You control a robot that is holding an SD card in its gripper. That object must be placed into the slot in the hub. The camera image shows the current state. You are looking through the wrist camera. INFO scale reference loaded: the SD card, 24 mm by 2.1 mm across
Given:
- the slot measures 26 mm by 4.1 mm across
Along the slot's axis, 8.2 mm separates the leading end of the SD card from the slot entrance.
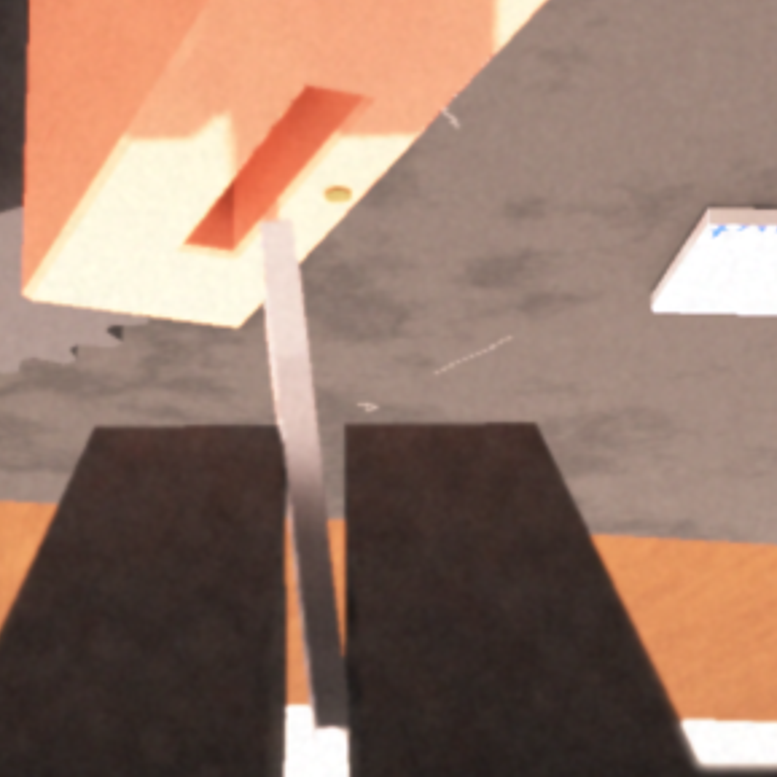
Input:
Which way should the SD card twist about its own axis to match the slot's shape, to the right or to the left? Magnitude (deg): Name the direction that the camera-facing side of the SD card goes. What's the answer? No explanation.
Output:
22 deg right
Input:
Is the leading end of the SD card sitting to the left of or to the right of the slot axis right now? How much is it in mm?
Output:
0.7 mm right
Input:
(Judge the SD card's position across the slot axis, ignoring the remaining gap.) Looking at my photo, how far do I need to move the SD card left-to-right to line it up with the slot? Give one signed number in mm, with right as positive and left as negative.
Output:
-0.7 mm
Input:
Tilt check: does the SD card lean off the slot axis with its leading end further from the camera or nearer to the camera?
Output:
nearer
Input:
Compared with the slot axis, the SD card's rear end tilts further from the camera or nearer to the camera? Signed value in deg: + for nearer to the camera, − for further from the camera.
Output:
-6
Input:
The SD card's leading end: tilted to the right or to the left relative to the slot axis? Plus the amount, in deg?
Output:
6 deg left
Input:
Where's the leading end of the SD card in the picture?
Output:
(278, 276)
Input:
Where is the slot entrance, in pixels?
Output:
(267, 180)
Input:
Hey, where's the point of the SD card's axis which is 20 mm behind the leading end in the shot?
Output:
(311, 566)
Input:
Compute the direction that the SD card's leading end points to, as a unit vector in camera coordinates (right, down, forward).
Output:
[-0.11, -0.98, 0.14]
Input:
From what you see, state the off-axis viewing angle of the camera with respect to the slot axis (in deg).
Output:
64
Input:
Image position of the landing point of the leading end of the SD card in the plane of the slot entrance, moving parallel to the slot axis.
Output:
(277, 165)
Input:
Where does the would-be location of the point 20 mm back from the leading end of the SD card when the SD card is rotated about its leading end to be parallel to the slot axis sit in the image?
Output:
(280, 561)
